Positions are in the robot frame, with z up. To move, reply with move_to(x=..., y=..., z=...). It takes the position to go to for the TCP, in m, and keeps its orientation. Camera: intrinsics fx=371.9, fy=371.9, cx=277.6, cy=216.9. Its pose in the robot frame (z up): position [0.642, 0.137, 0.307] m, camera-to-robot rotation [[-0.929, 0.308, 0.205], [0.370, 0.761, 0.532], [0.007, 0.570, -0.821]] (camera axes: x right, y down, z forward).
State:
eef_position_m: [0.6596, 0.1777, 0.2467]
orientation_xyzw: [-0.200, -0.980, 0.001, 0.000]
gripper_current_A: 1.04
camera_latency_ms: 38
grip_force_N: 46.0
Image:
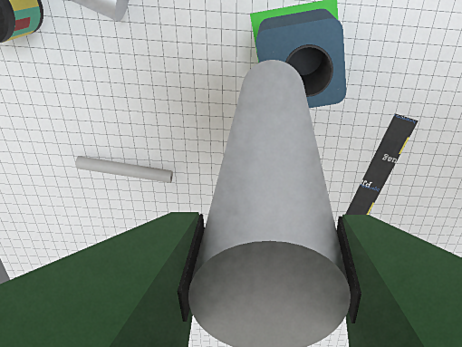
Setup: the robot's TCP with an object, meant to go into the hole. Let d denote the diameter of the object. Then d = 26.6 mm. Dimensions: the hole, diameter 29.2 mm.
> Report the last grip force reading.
46.0 N
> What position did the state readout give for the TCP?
[0.6596, 0.1777, 0.2467]
